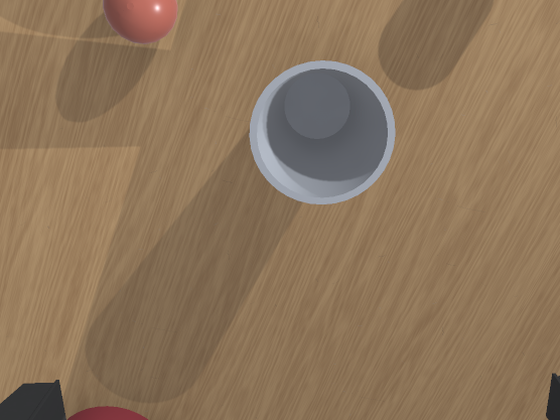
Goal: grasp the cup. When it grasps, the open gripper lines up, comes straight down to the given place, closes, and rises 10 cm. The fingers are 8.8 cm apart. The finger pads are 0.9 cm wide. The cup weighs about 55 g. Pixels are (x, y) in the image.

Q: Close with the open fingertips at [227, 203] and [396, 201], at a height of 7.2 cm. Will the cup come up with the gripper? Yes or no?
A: No
